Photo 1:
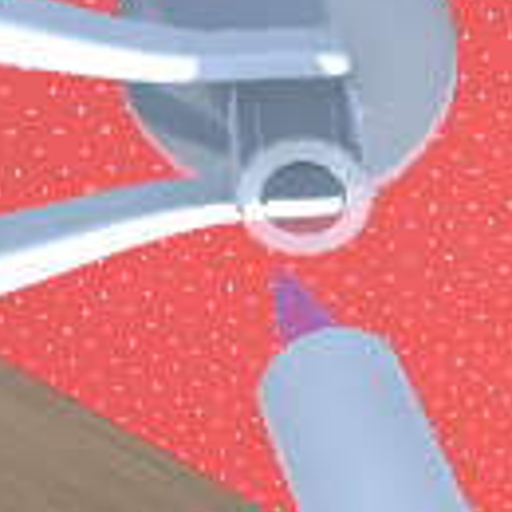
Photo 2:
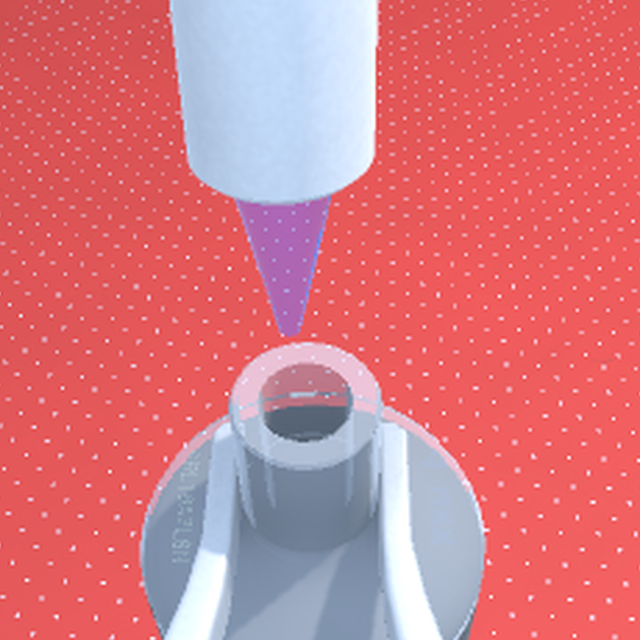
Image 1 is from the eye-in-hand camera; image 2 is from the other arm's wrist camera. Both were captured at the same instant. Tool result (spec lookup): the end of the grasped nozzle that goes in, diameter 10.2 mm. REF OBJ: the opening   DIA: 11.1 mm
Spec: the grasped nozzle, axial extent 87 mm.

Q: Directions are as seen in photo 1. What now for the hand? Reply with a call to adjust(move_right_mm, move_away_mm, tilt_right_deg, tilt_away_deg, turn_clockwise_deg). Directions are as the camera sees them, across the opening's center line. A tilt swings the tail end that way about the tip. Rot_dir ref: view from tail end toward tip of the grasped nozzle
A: adjust(3.4, 1.0, -12, 0, 0)
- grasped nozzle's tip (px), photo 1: (283, 278)
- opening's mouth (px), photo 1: (303, 199)
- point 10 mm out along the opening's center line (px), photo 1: (308, 245)
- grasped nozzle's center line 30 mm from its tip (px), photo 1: (353, 441)
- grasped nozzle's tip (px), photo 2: (290, 329)
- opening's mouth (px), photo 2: (305, 401)
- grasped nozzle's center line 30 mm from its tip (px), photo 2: (276, 48)
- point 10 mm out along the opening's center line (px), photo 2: (302, 348)
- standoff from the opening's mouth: 17.7 mm
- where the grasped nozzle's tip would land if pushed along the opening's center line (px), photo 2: (296, 426)
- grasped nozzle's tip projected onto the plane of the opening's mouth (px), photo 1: (276, 193)
